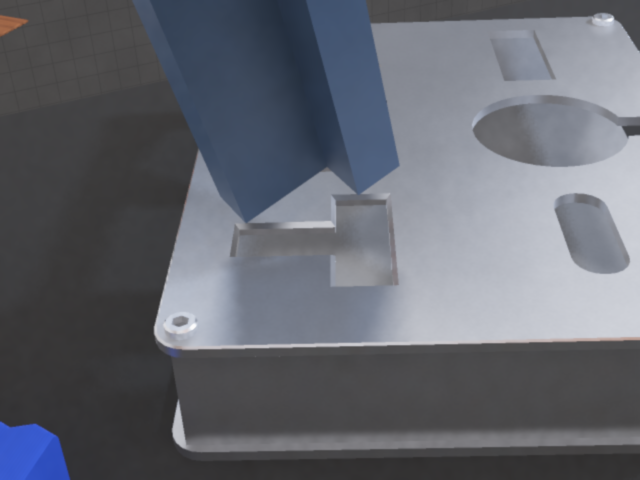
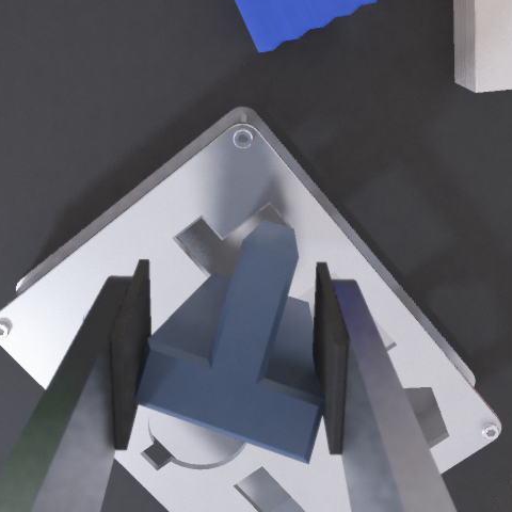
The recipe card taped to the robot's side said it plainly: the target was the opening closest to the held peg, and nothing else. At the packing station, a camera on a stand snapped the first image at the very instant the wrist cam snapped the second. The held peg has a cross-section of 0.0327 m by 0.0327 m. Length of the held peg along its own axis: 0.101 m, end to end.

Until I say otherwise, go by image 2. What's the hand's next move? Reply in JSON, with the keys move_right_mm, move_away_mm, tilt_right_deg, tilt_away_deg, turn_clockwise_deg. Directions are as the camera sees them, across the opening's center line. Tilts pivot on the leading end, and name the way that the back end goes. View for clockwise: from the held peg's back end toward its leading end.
{"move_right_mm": -7.6, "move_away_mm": -4.3, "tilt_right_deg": 3, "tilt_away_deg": 20, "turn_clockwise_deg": 35}
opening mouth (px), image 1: (313, 237)
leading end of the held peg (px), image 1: (295, 171)
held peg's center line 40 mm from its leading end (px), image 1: (247, 30)
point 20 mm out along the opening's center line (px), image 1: (308, 157)
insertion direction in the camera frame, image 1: [0.04, 0.82, 0.56]
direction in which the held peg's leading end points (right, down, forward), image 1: [0.20, 0.59, 0.78]
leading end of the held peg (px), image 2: (265, 271)
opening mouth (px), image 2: (242, 245)
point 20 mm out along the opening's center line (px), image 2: (242, 271)
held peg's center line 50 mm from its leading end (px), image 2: (258, 294)
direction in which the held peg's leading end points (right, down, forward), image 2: [0.09, 0.11, 0.99]
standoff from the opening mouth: 12.2 mm
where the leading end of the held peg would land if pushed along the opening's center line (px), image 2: (264, 255)
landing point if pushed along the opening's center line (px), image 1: (298, 218)
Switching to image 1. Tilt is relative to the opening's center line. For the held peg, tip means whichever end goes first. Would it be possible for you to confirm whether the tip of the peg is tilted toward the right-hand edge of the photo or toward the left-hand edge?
It is tilted toward the right-hand edge.
